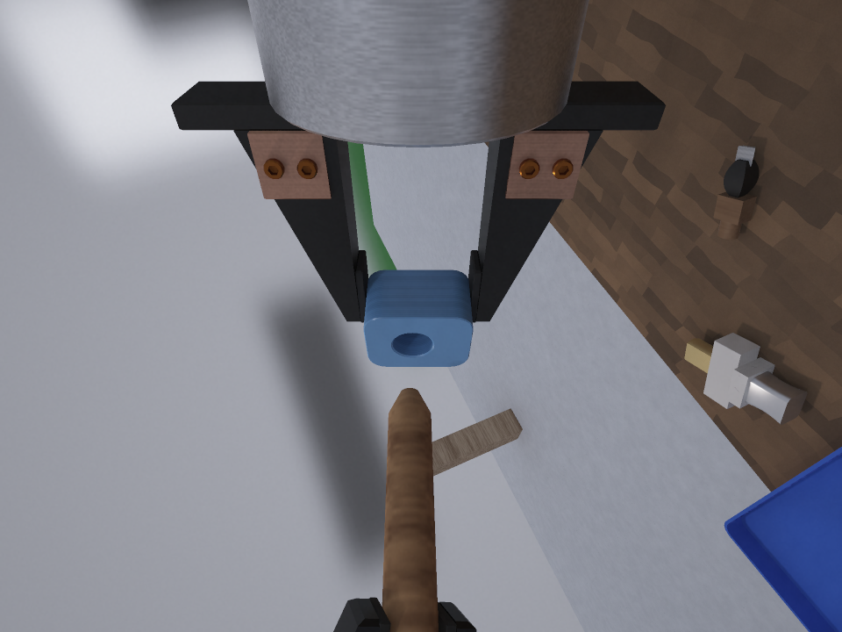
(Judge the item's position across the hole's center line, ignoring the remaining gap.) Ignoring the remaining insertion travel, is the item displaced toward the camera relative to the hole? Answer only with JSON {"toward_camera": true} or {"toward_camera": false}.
{"toward_camera": false}
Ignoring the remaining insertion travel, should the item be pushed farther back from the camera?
No.
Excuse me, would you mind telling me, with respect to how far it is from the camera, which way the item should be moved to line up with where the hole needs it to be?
Nearer the camera
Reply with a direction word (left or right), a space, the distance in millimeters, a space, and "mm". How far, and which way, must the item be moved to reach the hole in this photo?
right 0.7 mm
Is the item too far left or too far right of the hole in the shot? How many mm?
Left, 0.7 mm
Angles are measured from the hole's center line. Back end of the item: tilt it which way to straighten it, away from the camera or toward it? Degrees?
Away from the camera, 2°
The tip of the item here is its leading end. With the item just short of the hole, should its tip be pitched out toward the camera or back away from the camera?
Out toward the camera
